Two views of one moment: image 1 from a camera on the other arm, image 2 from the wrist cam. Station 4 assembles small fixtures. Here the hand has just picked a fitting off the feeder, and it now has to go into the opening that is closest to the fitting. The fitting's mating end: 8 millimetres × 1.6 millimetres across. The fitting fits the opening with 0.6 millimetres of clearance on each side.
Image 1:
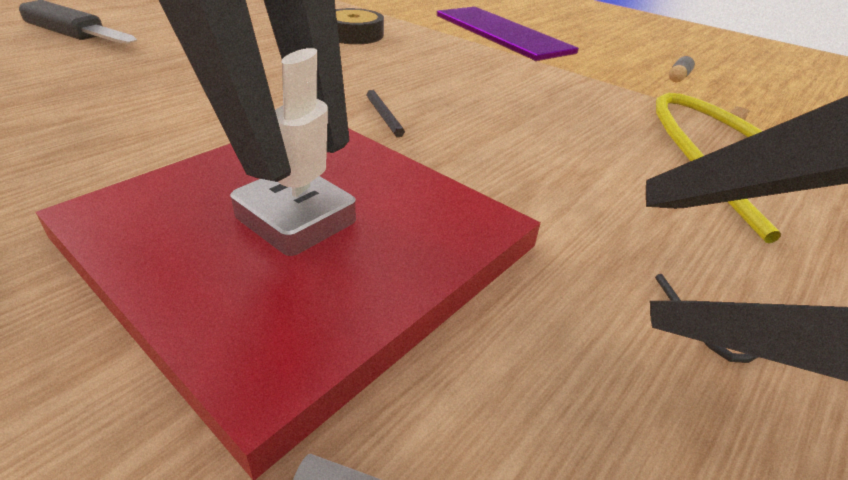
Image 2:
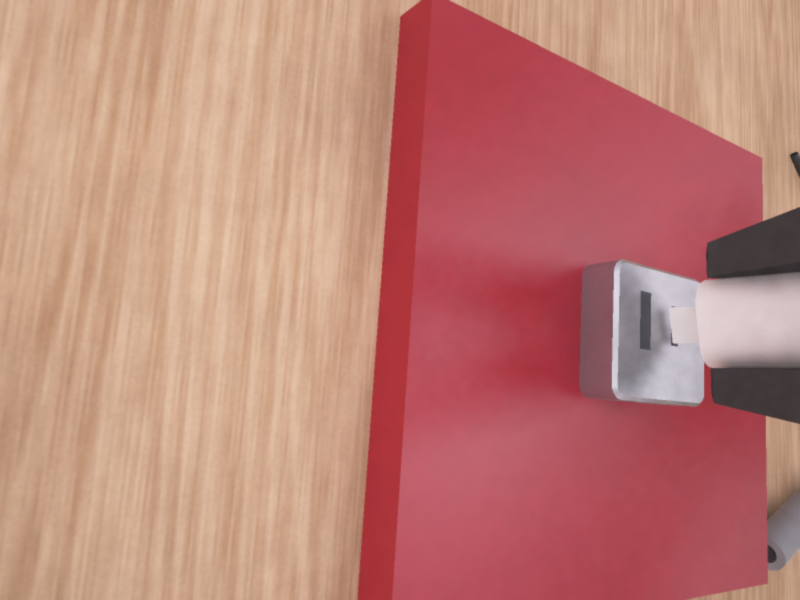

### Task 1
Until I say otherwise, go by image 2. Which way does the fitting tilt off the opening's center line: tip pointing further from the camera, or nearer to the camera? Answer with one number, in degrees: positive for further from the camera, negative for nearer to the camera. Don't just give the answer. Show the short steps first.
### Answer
If it were straight, the fitting would be seen about 57° from end-on
It's seen about 64° from end-on
Its tail end leans 64 - 57 = 7° further from the camera, so its tip points nearer to the camera
Answer: -7
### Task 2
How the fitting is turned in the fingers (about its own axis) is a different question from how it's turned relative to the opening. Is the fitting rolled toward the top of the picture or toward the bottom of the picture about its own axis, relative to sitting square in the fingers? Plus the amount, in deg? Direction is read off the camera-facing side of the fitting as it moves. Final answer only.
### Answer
9 deg down
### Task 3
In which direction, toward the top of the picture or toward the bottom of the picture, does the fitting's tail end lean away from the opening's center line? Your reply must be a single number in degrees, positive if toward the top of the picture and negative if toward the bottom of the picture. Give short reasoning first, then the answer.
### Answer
Tip at [672, 325]
20 mm back along its center line: [768, 321]
If it were straight, that would be at [762, 320]
The difference has a component of 1.8 px toward the bottom of the picture
At about 4.97 px/mm, that's 1.8 / 4.97 = 0.4 mm
Its tail end leans asin(0.4 / 20) = 1° that way, so its tip points toward the top of the picture
Answer: -1
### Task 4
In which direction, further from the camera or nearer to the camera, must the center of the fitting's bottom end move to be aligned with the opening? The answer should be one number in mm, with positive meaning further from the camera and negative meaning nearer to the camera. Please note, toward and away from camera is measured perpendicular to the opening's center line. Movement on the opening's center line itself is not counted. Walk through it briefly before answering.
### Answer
Image 2: tip at [672, 325], opening at [674, 326]
Image 1: tip at [301, 191], opening at [306, 196]
Let g be the gap along the axis, d the offset away from image 2's camera, and s the offset downward in image 2
s ≈ -0.2 mm
In image 2 it looks -0.4 mm out along the axis: 0.84 g + 0.54 d = -0.4
In image 1 it looks 2.0 mm out along the axis: 0.84 g - 0.39 d - 0.38 s = 2.0
Solving: g = 1.1 mm, d = -2.5 mm
Answer: 2.5
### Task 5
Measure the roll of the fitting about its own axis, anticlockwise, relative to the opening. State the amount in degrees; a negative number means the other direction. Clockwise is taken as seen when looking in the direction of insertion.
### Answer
14
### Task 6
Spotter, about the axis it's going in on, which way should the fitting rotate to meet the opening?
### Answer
Clockwise
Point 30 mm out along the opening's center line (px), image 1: [299, 114]
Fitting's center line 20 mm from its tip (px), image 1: [300, 141]
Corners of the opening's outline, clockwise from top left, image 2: [671, 305], [678, 307], [678, 346], [671, 345]
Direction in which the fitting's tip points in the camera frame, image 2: [-0.66, 0.07, 0.75]
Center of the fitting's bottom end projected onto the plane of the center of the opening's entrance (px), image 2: [668, 325]
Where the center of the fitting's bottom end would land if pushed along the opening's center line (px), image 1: [301, 193]
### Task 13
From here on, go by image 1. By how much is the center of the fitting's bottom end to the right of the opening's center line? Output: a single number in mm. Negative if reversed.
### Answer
-1.6
